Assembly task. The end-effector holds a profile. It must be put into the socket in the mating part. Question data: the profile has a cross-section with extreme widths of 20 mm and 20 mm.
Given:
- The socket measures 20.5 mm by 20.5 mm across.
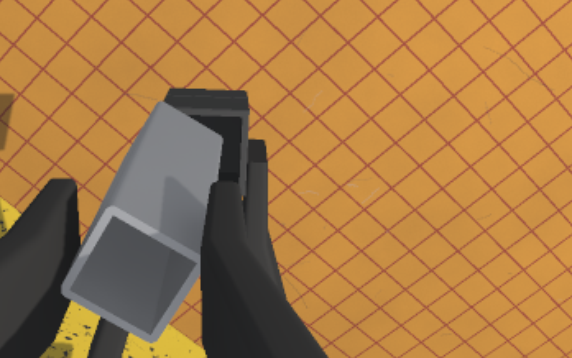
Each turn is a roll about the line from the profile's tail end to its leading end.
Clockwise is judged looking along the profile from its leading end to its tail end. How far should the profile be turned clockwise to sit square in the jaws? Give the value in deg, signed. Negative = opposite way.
31

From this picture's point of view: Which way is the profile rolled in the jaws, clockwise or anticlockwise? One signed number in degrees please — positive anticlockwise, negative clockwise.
-31

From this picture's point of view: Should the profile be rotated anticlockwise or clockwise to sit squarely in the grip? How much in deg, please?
31° anticlockwise
